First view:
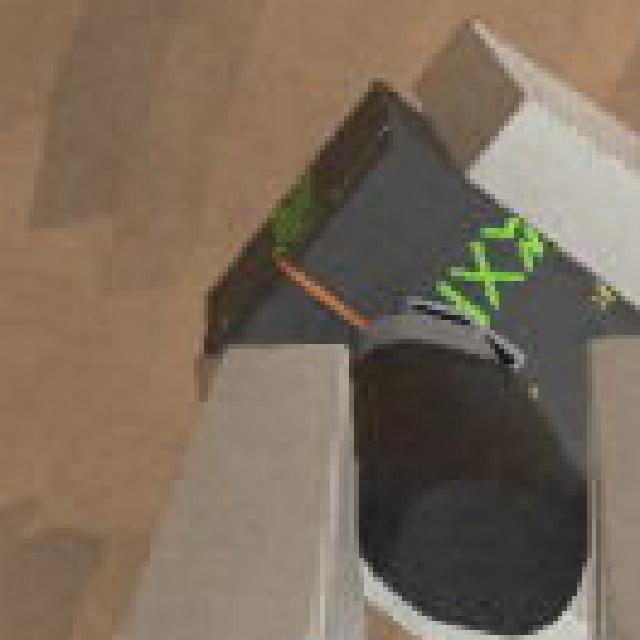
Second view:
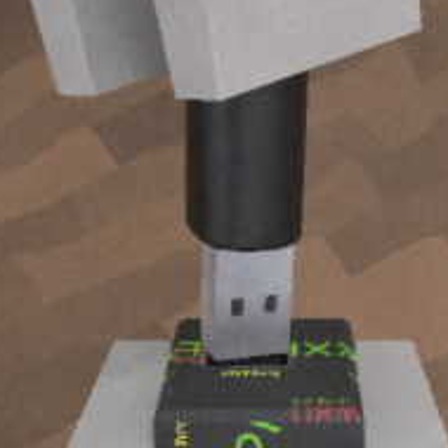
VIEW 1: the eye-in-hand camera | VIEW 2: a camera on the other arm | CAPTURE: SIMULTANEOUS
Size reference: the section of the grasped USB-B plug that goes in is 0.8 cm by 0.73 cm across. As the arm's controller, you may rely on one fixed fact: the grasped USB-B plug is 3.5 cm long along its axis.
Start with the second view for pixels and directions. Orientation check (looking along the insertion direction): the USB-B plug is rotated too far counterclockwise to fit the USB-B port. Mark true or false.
True

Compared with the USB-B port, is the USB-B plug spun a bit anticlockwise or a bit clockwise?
anticlockwise

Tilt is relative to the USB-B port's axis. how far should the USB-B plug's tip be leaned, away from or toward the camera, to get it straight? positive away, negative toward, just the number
-2°

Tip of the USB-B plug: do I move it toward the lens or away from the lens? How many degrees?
Toward the lens, 2°

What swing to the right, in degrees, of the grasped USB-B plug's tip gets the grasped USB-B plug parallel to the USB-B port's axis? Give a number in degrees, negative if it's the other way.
+2

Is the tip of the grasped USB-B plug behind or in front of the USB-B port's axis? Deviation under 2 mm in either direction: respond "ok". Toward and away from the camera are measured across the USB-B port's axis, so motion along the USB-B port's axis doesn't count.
ok

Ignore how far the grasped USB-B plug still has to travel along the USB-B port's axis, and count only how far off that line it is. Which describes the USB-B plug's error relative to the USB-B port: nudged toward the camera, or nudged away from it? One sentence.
It's nudged away from the camera.
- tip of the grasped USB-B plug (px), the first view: x=410, y=372
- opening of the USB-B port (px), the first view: x=432, y=372
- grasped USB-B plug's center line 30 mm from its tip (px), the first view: x=476, y=525
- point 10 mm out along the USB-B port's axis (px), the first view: x=444, y=418
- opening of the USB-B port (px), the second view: x=247, y=353
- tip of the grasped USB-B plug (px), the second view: x=240, y=345
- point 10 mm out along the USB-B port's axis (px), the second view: x=246, y=258
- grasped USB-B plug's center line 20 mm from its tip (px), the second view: x=244, y=152
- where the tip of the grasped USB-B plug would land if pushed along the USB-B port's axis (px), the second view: x=240, y=348
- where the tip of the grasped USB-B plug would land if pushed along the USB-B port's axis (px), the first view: x=409, y=370
